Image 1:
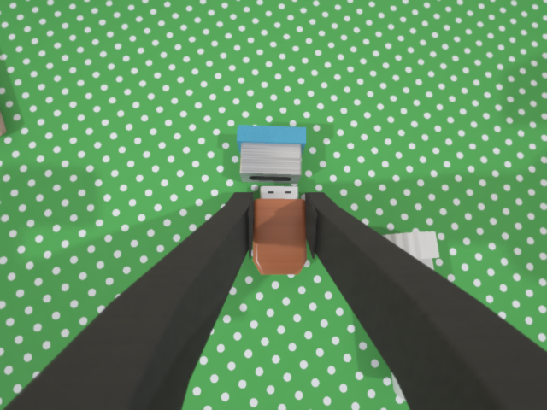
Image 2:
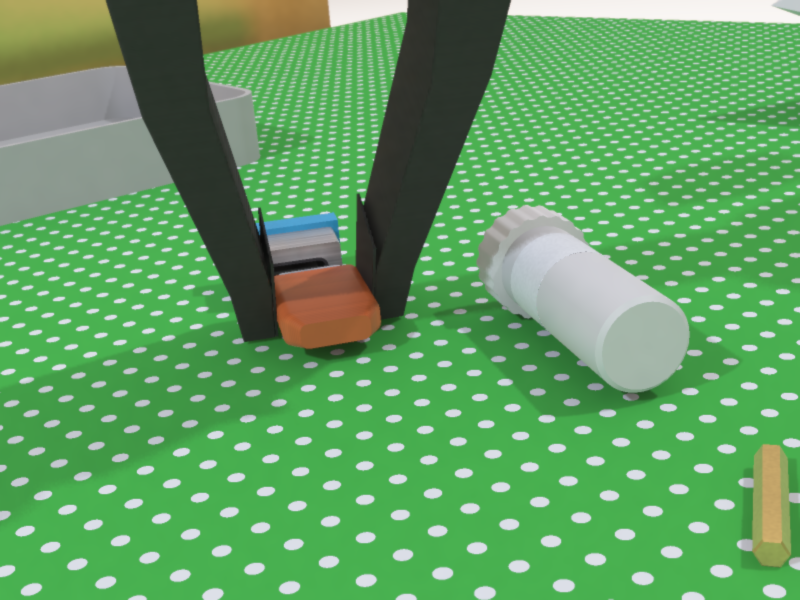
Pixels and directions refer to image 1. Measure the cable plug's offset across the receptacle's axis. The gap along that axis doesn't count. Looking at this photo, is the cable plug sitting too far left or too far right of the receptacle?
It's sitting too far right.

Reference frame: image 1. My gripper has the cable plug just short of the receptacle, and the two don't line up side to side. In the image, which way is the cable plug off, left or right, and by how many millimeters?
Right, 4.3 mm

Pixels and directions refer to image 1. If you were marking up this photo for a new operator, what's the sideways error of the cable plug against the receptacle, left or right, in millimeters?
Right, 4.3 mm

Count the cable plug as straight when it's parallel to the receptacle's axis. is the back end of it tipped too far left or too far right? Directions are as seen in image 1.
right

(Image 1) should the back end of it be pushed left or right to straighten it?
left
